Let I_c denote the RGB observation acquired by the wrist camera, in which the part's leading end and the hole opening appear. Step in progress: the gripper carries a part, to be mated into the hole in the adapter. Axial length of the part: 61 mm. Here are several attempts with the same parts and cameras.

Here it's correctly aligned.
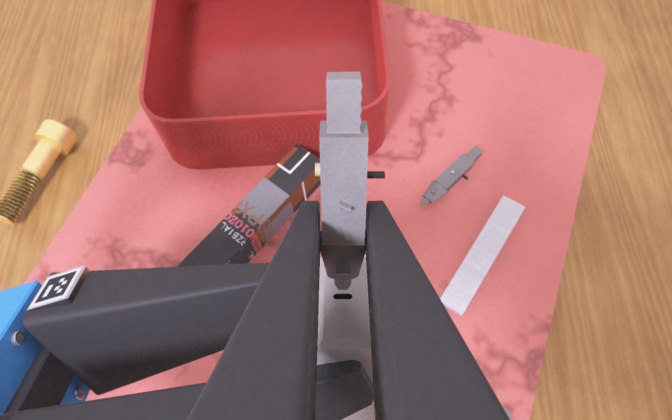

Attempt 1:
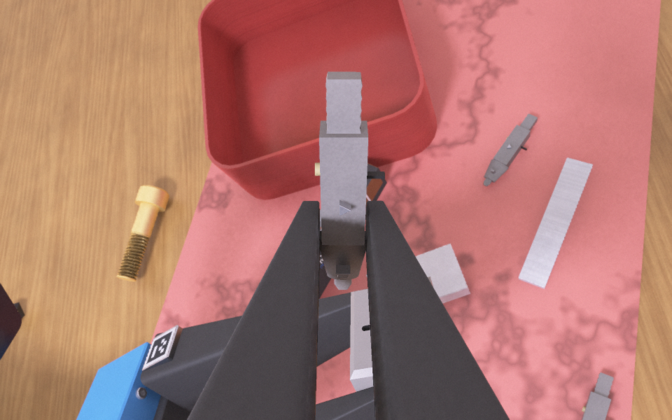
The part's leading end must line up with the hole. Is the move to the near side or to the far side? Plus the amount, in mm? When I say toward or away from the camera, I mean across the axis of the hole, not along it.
7.9 mm to the far side
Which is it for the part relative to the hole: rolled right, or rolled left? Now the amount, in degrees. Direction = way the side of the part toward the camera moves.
1° right
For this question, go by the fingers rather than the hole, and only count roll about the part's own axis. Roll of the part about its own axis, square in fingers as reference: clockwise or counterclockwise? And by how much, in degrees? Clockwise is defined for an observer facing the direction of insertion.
1° clockwise
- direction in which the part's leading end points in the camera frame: [0.00, 0.81, 0.59]

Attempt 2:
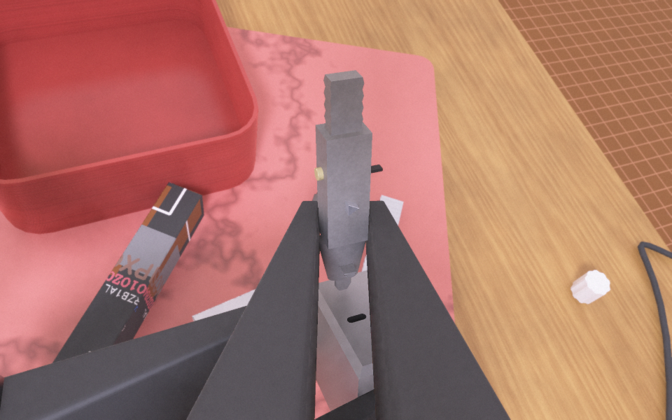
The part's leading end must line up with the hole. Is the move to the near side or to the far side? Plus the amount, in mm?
9.4 mm to the near side
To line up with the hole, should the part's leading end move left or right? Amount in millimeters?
4.0 mm right
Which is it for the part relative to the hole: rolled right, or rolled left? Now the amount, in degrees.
3° left
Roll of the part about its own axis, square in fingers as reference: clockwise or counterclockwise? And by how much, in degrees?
19° counterclockwise
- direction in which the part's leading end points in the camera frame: [0.00, 0.81, 0.59]
